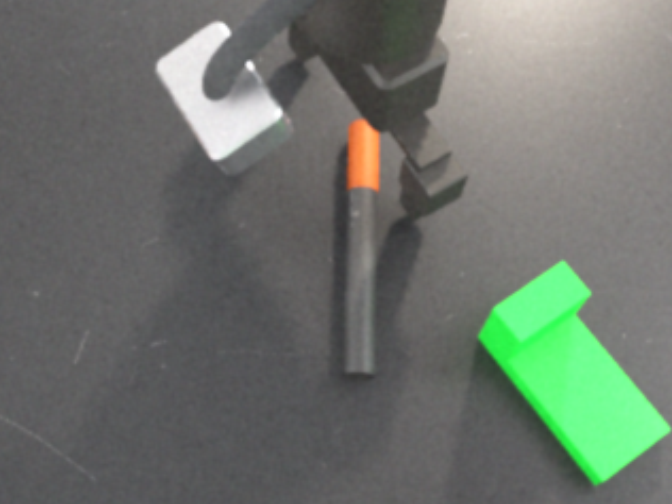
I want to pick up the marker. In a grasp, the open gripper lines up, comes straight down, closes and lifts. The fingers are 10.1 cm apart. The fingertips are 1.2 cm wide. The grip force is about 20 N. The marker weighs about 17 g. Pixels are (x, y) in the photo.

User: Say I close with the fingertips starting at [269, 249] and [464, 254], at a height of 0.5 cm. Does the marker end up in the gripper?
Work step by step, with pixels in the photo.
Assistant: Way in: clear.
The fingers overlap it by 1.1 cm from their tips.
Width at the pads: 1.5 cm
Once gripped, the pads press on it head-on.
Weight: about 17 g
Center of mass: [361, 244], 0.3 cm horizontally from the middle of where it's gripped
The pads can hold that.
Answer: Yes.
